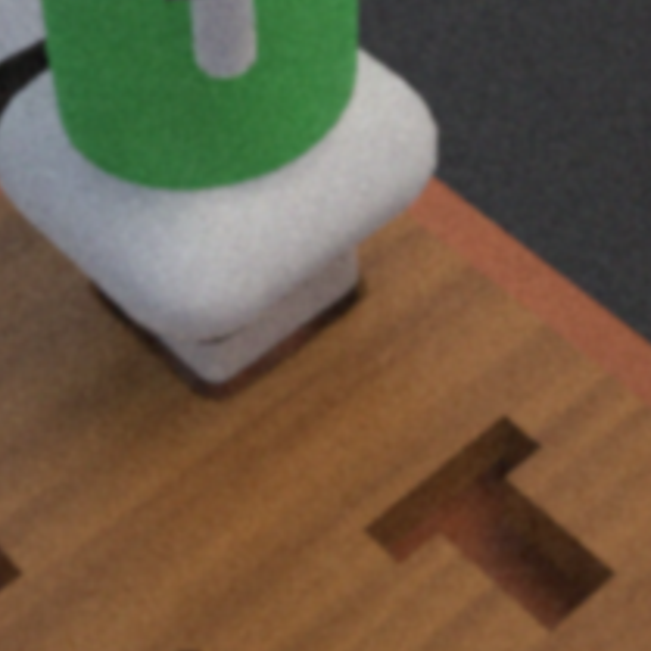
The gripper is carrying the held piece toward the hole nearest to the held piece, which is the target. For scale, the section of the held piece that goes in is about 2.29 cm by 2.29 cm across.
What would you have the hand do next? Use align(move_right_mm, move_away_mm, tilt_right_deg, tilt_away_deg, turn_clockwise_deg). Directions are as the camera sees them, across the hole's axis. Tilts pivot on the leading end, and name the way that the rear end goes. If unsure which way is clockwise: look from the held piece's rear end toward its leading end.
align(0.0, 0.0, 0, 0, 0)
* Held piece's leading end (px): (226, 279)
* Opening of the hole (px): (227, 286)
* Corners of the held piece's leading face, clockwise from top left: (94, 275), (236, 179), (359, 282), (215, 388)
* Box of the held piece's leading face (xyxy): [94, 179, 359, 388]
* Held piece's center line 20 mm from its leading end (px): (215, 161)
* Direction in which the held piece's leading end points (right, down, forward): [0.06, 0.76, 0.64]
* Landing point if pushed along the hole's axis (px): (226, 286)
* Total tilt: 0°
